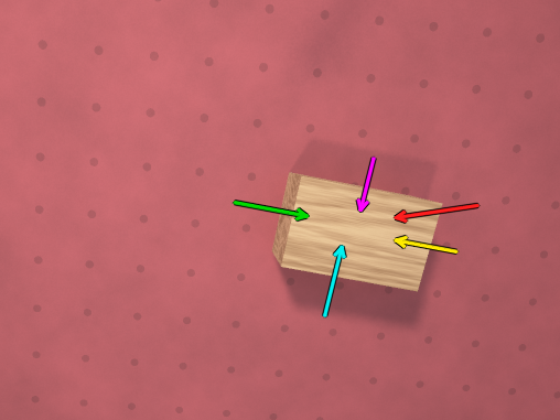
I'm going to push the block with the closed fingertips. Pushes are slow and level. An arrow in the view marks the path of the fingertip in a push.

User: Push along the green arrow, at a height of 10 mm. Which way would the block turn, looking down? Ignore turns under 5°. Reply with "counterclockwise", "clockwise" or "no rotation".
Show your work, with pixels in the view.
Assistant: The push goes from (235, 202) to (306, 216).
In the view, it goes mostly right.
The center of mass is at (350, 229). Projected to the push's height, it's at (345, 226).
The push's line passes through the center of mass.
Pushing right, through the center of mass, slides it with almost no turn.
Answer: no rotation
